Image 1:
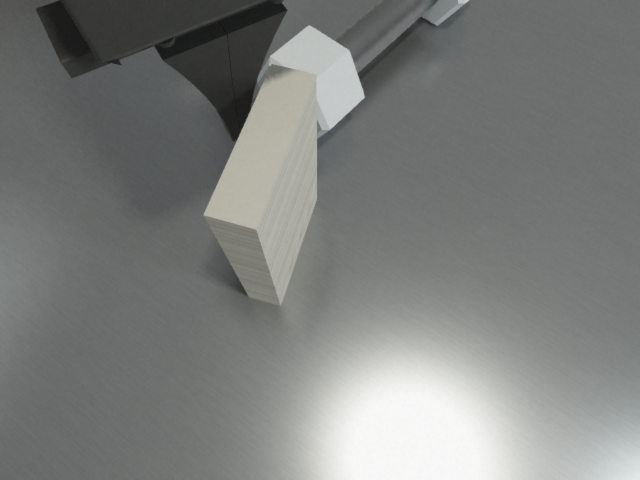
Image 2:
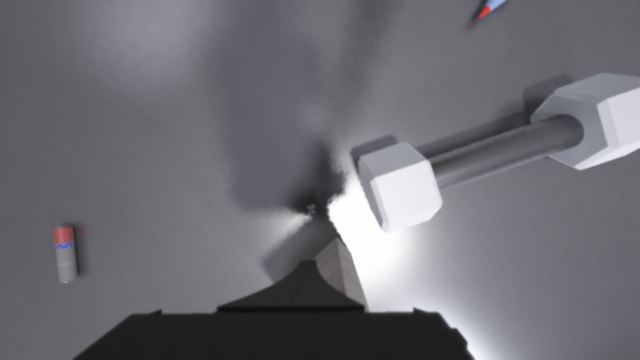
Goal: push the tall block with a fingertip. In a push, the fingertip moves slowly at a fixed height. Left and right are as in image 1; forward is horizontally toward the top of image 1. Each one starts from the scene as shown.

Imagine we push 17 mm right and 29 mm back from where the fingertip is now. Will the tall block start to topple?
Yes.

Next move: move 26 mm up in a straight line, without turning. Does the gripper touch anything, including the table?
No
